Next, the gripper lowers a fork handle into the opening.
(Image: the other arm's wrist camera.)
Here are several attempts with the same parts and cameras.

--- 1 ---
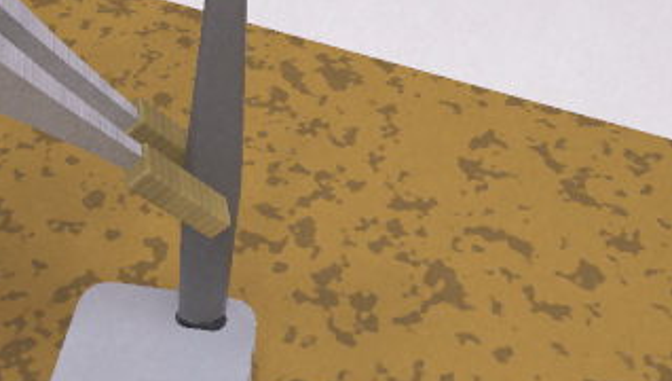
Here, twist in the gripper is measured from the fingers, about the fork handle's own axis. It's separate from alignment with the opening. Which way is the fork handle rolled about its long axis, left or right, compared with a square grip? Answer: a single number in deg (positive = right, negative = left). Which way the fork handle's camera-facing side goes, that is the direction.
0
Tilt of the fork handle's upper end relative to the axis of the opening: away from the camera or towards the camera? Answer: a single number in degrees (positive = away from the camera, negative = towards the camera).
-1
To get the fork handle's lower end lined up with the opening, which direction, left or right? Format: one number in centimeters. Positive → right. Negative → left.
0.0
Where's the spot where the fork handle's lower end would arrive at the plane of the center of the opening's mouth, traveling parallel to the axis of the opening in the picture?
[201, 318]

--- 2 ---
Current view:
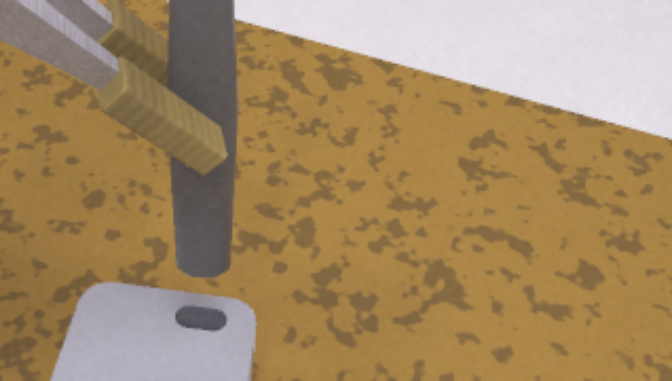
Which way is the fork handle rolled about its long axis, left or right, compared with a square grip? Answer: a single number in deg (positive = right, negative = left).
-12
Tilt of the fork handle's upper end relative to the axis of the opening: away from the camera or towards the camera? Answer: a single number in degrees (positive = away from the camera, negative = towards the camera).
-4
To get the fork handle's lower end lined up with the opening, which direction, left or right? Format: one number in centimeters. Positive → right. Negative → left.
-0.1
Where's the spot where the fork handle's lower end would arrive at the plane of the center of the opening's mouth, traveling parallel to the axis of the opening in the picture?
[204, 329]

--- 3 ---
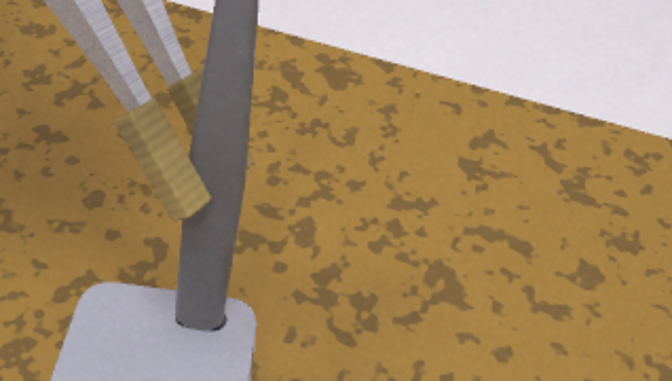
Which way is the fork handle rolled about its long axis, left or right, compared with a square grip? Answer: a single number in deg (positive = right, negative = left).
28
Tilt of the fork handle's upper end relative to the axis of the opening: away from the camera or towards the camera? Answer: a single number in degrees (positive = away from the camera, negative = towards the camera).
4
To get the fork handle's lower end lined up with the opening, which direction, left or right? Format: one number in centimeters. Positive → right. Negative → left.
0.1
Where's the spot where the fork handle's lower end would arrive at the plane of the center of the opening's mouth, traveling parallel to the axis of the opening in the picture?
[198, 327]

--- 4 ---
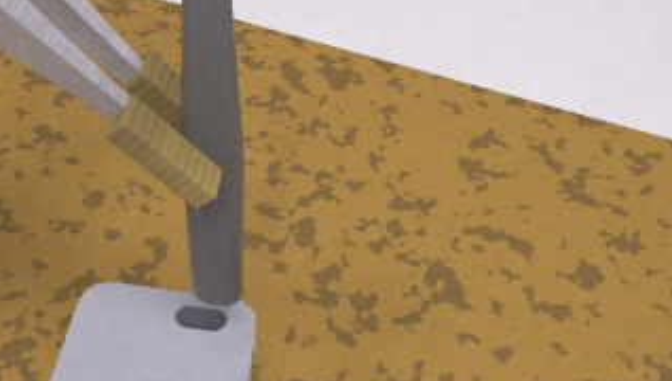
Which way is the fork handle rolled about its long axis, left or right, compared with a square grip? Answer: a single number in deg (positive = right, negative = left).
1
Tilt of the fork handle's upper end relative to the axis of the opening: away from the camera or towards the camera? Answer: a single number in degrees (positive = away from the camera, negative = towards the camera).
-1
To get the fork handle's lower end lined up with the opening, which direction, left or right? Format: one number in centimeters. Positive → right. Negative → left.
-0.5
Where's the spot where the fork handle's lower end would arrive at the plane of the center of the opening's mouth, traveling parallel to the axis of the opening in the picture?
[217, 320]

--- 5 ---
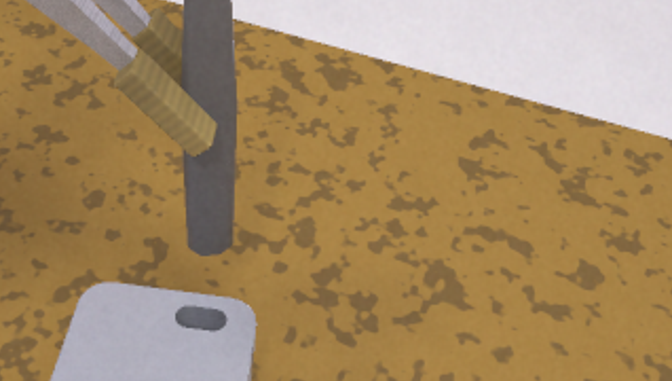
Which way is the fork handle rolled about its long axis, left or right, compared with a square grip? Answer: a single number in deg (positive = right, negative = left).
18
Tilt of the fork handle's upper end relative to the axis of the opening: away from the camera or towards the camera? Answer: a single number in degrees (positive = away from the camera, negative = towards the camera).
-1
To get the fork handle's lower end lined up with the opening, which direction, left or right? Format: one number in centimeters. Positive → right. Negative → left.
-0.3
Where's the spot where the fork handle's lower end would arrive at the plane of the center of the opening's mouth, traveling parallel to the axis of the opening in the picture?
[210, 263]

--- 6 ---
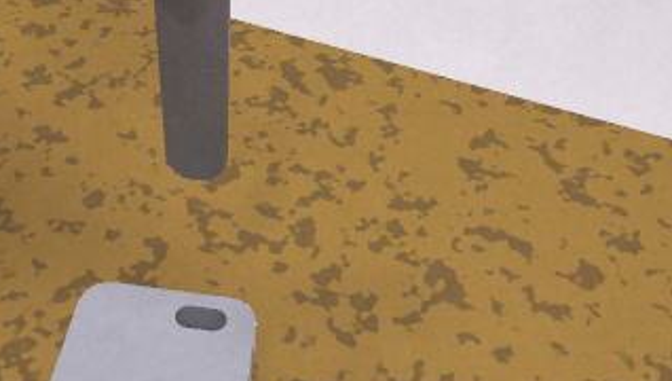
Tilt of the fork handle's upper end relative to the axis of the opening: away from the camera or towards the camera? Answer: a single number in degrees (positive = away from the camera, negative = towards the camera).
0
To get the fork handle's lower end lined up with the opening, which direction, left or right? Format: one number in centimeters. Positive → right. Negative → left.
0.0
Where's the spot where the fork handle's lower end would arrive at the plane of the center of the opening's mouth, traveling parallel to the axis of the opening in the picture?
[201, 318]

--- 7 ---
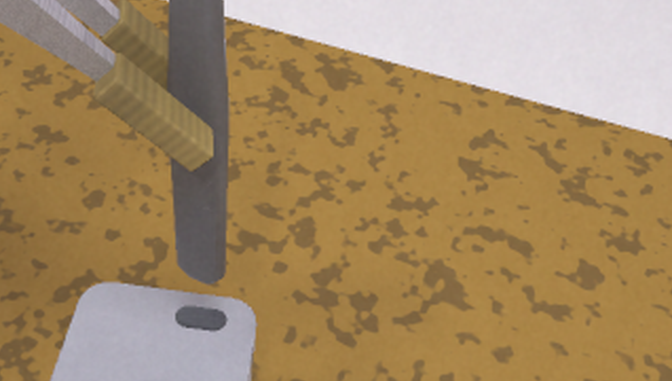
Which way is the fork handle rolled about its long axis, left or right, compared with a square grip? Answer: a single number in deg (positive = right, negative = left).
-30
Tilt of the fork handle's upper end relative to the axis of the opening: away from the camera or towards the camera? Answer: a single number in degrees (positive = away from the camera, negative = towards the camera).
1
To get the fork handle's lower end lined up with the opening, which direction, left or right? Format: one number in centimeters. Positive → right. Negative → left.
0.0
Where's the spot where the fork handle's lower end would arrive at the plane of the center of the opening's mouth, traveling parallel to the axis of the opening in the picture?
[202, 318]

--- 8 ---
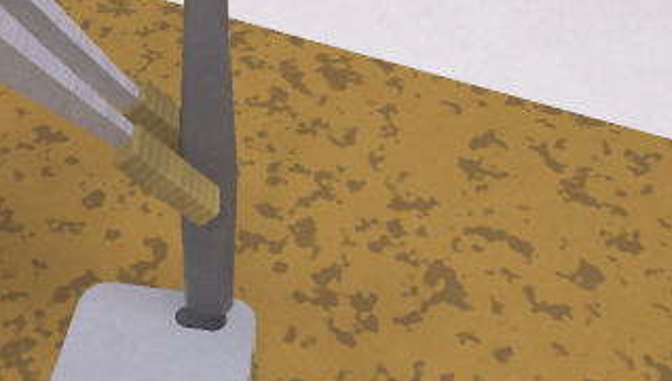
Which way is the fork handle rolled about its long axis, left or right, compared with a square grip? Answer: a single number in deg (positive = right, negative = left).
-8
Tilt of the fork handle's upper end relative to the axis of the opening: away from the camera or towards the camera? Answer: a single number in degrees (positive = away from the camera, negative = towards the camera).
0
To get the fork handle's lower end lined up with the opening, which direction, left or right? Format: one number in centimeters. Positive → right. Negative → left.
-0.3
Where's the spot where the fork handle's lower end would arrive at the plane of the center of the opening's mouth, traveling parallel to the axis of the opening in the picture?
[209, 312]
